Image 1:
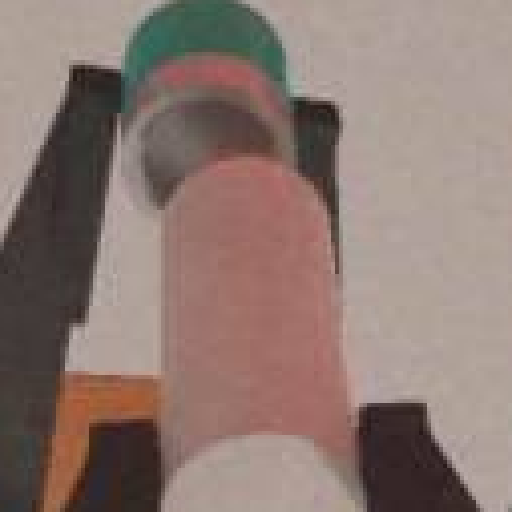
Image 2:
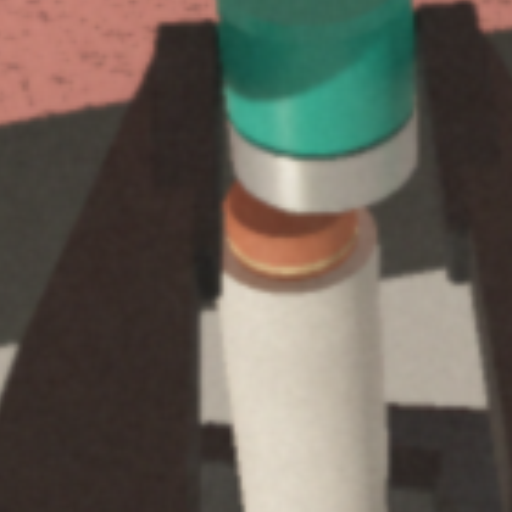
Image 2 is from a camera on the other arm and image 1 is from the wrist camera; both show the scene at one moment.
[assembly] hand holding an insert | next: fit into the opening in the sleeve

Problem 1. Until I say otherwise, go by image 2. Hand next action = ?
Move the insert 4 mm right and 2 mm away from the camera. Then push it straight in.
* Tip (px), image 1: [242, 202]
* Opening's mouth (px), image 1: [208, 162]
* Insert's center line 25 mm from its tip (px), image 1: [250, 325]
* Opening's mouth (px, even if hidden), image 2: [325, 152]
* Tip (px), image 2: [290, 196]
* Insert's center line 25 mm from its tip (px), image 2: [303, 349]
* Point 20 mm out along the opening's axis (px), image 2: [334, 280]
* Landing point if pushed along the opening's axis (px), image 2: [287, 166]
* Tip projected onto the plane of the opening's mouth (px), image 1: [241, 182]
